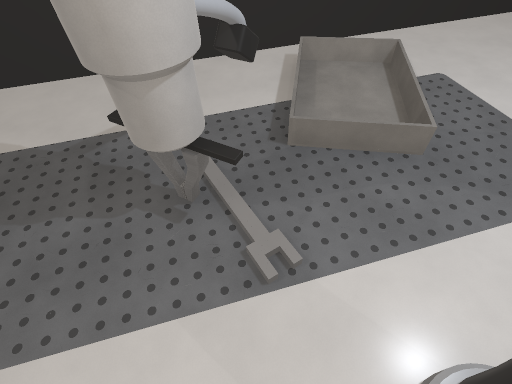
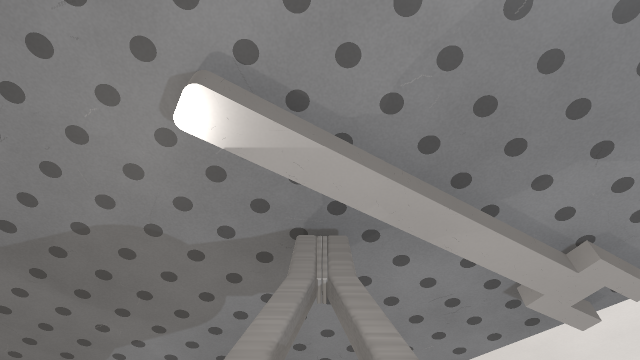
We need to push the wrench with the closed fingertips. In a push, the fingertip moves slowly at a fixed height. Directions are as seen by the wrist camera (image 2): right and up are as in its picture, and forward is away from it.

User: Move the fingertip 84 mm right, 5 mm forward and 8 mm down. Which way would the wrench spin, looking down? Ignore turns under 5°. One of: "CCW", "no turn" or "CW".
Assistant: CCW
